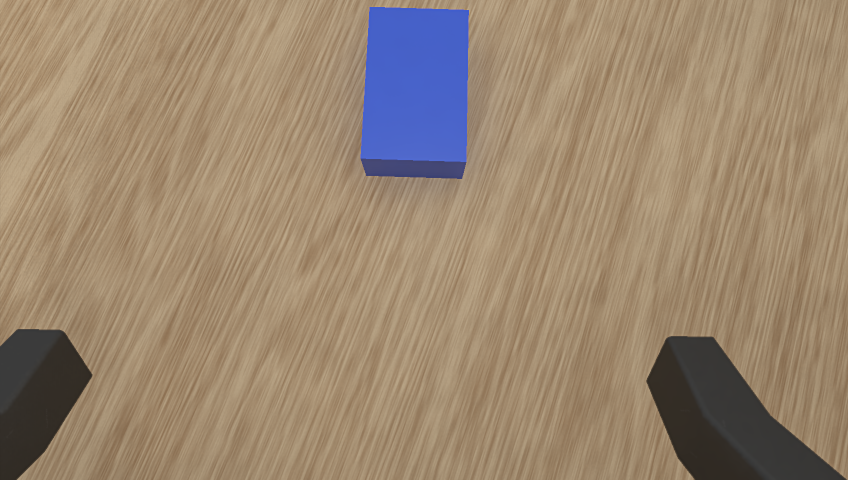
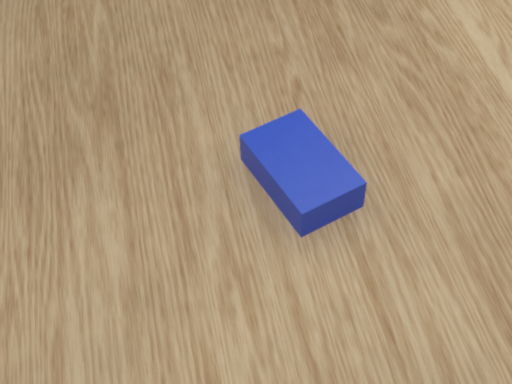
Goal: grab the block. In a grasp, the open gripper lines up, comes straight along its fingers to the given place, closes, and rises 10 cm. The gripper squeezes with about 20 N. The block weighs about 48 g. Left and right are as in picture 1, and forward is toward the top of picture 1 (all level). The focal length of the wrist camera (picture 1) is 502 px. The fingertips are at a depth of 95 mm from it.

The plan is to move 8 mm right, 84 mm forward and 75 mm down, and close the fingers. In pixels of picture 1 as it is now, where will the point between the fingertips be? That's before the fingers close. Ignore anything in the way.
(416, 116)

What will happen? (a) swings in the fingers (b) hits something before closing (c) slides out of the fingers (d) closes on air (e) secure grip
d
